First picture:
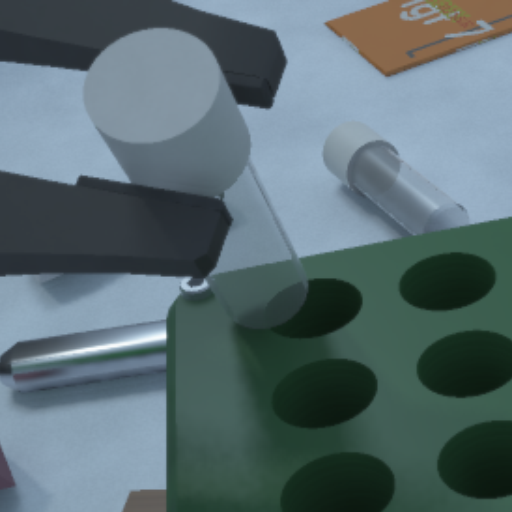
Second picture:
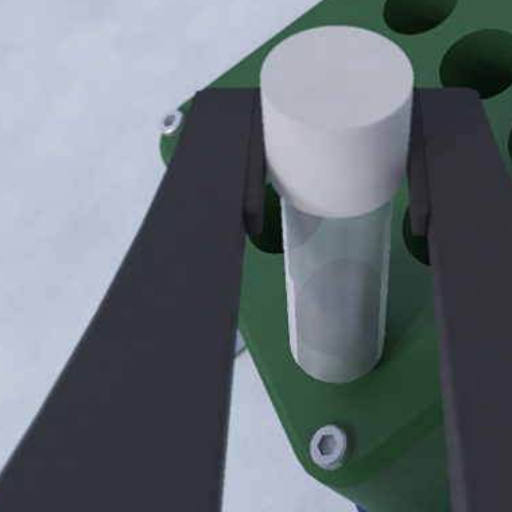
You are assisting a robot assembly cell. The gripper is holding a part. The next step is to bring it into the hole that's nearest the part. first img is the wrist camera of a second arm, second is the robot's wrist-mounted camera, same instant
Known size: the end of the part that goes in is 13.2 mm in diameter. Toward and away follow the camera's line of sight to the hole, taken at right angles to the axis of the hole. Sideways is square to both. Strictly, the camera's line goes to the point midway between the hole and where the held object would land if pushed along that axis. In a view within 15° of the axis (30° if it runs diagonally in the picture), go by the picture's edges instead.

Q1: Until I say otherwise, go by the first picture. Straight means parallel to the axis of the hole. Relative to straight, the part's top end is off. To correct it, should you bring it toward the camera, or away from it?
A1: away

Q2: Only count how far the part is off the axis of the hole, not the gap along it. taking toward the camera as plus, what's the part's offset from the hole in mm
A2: -3.1 mm

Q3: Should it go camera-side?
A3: Yes.

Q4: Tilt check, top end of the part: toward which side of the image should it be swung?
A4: Right

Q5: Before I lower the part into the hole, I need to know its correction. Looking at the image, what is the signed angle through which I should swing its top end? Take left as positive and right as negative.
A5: -6°

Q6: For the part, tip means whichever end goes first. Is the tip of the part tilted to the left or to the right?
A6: The tip is tilted to the right.

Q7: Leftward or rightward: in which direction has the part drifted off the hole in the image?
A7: Leftward
